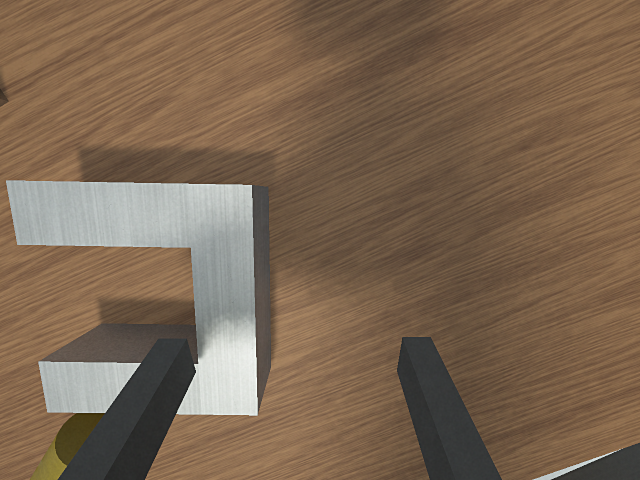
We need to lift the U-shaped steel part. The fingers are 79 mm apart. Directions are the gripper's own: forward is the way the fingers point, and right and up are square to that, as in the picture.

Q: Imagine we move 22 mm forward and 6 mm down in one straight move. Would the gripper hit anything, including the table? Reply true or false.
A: true

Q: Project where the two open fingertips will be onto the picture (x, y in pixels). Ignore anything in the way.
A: (215, 325) and (384, 324)

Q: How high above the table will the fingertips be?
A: 17 mm

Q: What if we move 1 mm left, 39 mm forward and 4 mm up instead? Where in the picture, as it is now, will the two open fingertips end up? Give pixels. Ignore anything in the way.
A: (222, 286) and (377, 285)
